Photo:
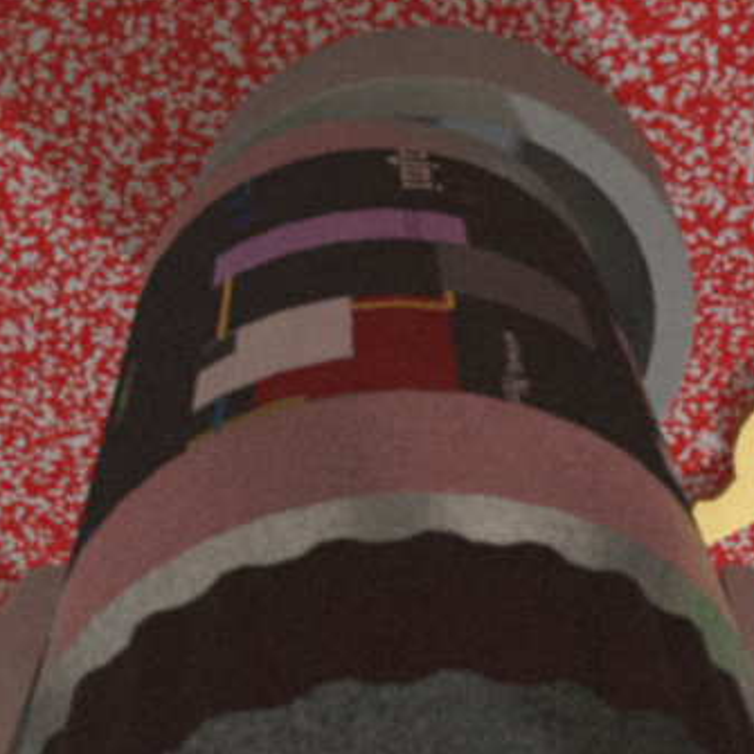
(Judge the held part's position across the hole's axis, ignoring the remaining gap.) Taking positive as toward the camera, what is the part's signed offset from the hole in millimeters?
+1.5 mm
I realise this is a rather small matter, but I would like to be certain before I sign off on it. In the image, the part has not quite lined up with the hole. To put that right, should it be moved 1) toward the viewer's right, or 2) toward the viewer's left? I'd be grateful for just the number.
1
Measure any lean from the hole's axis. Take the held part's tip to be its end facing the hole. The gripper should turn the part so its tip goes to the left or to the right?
So the tip goes to the right.
